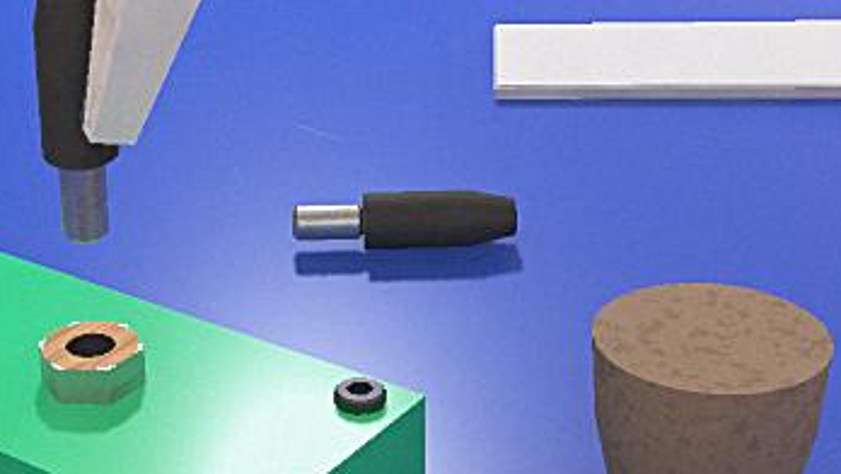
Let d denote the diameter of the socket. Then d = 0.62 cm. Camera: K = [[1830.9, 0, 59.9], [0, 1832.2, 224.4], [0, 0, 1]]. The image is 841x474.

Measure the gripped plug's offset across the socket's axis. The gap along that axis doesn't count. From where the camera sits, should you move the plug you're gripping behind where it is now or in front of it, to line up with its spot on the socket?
Behind

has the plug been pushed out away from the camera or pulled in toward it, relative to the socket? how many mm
pulled in toward the camera, 5 mm

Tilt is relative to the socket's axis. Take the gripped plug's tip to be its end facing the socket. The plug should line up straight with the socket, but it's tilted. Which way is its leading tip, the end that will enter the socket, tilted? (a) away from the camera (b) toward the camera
a

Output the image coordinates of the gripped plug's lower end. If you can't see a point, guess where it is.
(86, 235)

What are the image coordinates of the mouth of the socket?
(90, 345)

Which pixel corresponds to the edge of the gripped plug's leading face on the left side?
(69, 236)

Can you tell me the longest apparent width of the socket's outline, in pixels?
50 px

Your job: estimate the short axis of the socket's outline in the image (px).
24 px

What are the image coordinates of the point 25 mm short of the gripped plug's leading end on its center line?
(73, 39)

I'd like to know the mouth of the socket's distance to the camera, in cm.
22.6 cm

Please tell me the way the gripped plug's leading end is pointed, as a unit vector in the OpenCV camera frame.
[0.06, 0.87, 0.50]

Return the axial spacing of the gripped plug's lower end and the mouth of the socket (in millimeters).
17 mm

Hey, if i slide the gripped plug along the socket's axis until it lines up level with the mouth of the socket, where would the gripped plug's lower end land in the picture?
(97, 363)

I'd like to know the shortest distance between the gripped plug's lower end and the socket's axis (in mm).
5 mm
